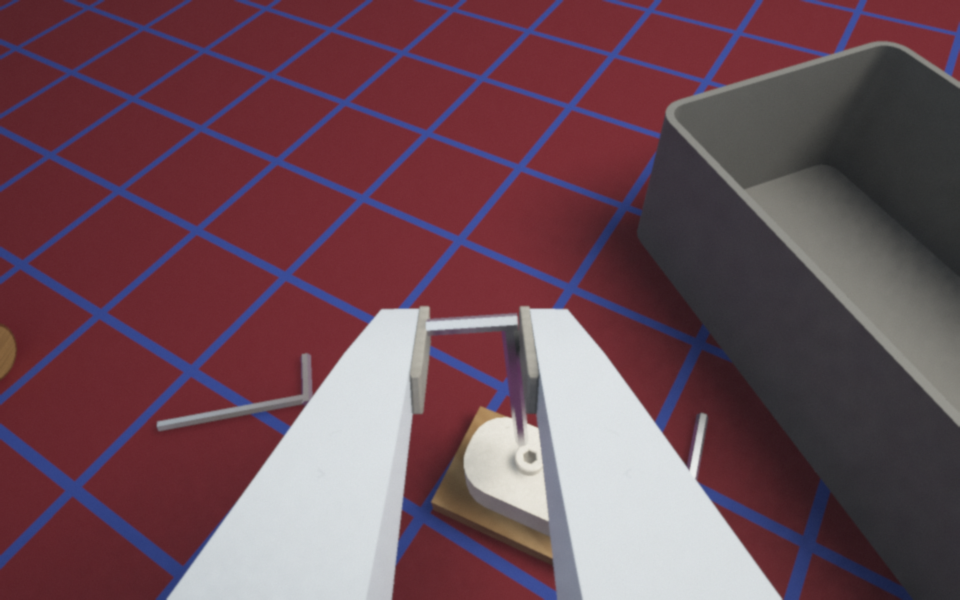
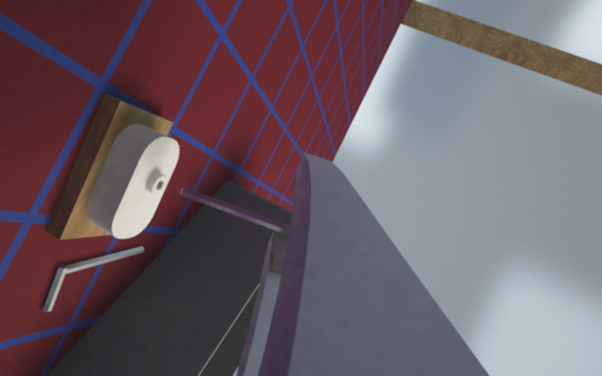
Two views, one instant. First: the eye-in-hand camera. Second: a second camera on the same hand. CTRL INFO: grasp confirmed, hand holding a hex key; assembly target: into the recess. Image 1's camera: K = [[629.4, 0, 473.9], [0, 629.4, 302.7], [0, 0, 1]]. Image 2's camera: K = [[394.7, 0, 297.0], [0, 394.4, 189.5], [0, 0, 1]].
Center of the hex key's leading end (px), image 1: (521, 441)
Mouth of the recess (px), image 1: (529, 456)
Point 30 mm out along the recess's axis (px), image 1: (533, 403)
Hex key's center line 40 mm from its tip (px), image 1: (511, 343)
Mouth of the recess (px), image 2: (160, 185)
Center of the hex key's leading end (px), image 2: (182, 191)
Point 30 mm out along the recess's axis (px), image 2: (230, 221)
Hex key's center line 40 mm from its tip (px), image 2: (287, 230)
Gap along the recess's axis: 9.5 mm
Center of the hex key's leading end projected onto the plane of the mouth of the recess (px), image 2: (161, 179)
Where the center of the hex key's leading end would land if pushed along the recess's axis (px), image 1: (521, 456)

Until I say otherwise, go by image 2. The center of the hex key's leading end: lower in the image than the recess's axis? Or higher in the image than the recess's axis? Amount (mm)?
Higher, 1.9 mm

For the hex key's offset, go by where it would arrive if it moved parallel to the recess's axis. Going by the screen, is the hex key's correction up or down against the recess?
The correction is down on the screen.

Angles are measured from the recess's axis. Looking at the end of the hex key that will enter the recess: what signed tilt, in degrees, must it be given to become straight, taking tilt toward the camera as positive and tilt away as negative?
-2°

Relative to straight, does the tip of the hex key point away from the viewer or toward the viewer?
toward

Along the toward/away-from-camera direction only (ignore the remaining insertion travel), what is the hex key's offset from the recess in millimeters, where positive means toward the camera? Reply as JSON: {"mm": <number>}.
{"mm": 1.2}

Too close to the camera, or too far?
Too close.

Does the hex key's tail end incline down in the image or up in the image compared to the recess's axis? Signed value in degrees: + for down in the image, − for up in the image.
-6

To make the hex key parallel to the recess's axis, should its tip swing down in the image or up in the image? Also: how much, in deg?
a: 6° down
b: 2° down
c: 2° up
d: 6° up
d
